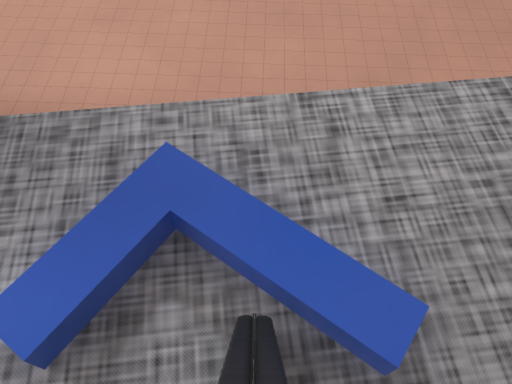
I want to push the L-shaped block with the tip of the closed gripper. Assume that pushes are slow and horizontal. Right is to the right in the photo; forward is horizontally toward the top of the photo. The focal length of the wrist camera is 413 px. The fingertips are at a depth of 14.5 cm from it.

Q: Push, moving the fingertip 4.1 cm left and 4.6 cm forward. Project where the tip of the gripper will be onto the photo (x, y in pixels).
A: (153, 210)

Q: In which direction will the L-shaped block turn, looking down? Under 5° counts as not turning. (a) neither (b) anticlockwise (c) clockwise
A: a
